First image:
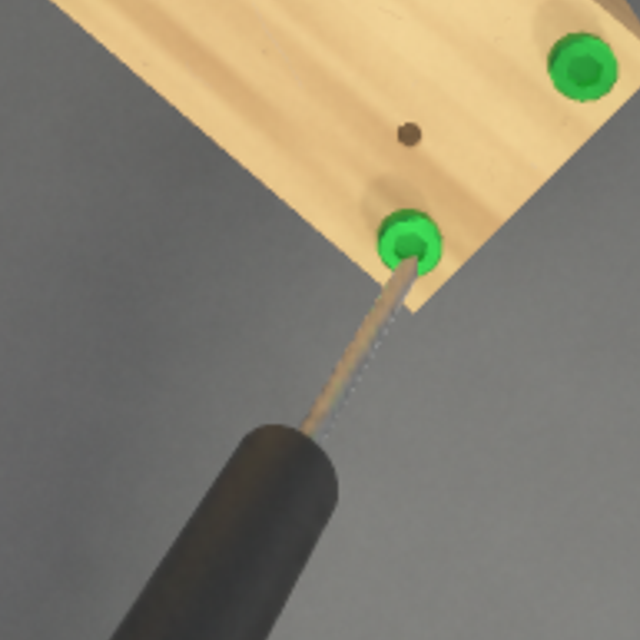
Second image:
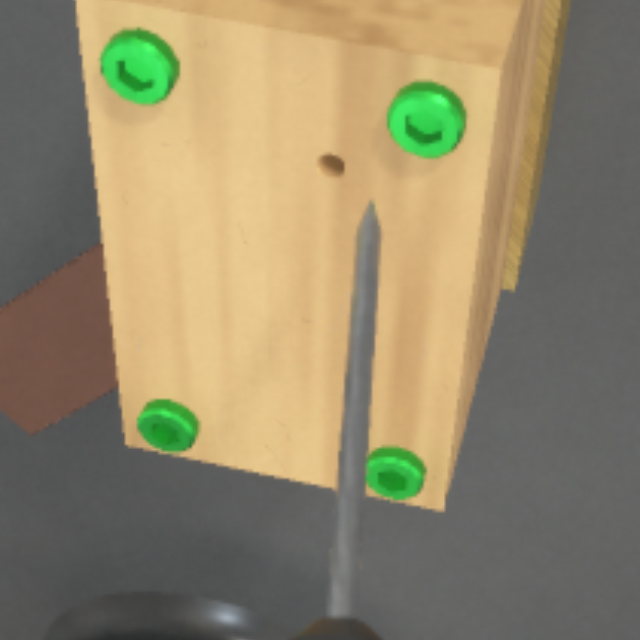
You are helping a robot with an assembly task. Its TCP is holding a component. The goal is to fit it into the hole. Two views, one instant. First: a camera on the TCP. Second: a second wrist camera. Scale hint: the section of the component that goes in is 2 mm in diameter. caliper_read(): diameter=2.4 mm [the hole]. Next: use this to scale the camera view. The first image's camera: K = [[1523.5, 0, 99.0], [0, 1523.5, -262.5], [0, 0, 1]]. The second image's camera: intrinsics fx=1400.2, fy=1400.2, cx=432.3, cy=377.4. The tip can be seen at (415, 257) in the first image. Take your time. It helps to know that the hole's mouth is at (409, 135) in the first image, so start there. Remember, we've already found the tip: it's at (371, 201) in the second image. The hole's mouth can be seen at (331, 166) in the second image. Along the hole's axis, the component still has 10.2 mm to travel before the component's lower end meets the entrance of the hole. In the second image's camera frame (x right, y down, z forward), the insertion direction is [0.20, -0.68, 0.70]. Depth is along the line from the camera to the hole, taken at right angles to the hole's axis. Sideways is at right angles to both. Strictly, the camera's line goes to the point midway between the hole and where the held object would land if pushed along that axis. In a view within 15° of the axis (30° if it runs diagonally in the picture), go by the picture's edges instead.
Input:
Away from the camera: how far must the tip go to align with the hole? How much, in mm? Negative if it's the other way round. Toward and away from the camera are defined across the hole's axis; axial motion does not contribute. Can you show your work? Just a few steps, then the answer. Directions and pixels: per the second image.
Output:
The second image: tip at (371, 201), hole at (331, 166)
The first image: tip at (415, 257), hole at (409, 135)
Let g be the gap along the axis, d the offset away from the second image's camera, and s the offset to the right in the second image
s ≈ 4.1 mm
In the second image it looks 1.1 mm out along the axis: 0.62 g + 0.78 d - 0.02 s = 1.1
In the first image it looks 10.9 mm out along the axis: 0.37 g - 0.84 d + 0.4 s = 10.9
Solving: g = 10.2 mm, d = -6.6 mm
Answer: +6.6
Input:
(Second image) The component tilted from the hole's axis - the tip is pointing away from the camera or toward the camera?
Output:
toward
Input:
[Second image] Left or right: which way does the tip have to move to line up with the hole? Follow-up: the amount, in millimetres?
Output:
left, 4.1 mm
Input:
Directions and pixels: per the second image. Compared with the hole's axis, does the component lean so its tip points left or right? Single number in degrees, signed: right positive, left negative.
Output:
-14
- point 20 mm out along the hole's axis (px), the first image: (421, 224)
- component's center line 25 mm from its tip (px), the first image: (337, 389)
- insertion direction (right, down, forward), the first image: [0.15, -0.13, 0.98]
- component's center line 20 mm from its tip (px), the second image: (355, 420)
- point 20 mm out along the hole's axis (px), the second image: (266, 316)
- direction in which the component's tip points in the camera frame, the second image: [0.03, -0.85, 0.53]
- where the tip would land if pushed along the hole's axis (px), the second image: (399, 129)
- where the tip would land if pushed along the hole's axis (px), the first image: (409, 209)
